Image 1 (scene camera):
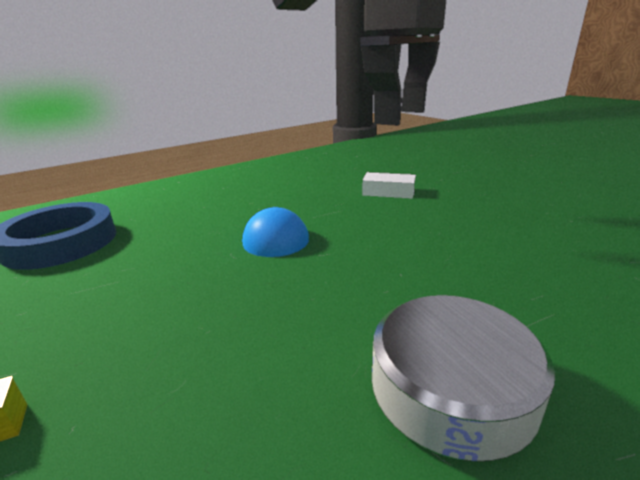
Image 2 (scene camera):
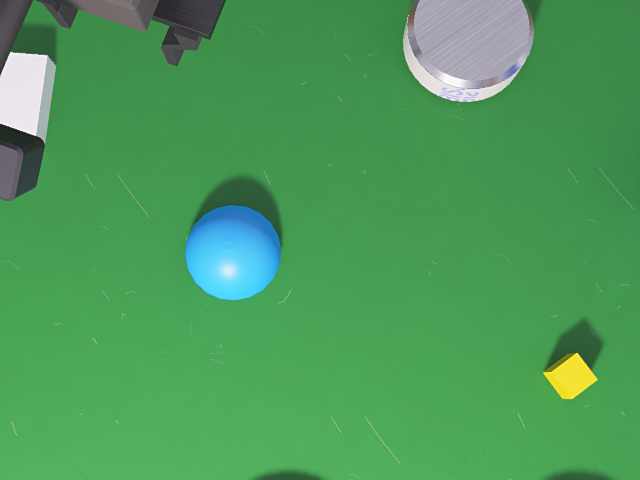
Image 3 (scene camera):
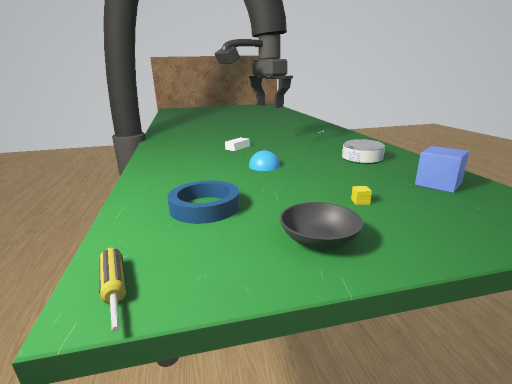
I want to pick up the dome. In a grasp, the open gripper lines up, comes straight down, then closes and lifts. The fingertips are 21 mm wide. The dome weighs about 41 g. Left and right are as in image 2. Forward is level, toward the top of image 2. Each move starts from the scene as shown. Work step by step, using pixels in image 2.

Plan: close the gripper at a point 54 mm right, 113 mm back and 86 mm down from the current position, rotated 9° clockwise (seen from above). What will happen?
Open fingertips: (191, 225) and (271, 269)
Their height above the table: 20 mm
Way in: clear.
The fingers overlap it by 12 mm from their tips.
They meet a corner or a slope.
That's too steep for friction to hold.
Answer: It slips out of the fingers as they lift.

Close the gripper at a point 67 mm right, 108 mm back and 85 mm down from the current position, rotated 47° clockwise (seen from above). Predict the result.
Open fingertips: (232, 199) and (268, 282)
Their height above the table: 21 mm
Way in: clear.
The fingers overlap it by 11 mm from their tips.
They meet a corner or a slope.
That's too steep for friction to hold.
Answer: It slips out of the fingers as they lift.
